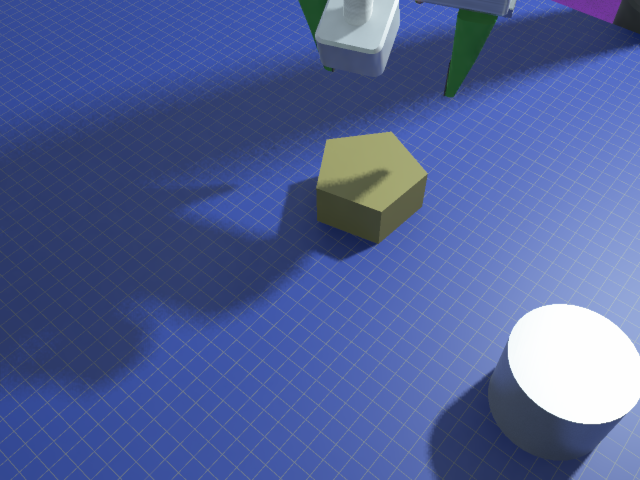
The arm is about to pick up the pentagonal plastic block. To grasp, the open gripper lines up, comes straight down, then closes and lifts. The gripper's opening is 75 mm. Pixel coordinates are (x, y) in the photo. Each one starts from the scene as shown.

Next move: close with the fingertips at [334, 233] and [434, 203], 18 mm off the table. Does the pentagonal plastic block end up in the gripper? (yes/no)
no

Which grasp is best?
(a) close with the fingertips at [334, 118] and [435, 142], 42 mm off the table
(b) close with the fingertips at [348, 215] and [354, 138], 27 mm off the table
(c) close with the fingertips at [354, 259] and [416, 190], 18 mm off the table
(b)

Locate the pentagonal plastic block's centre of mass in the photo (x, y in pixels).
[367, 184]

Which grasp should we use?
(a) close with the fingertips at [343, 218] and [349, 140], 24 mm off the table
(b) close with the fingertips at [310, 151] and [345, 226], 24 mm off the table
(a)
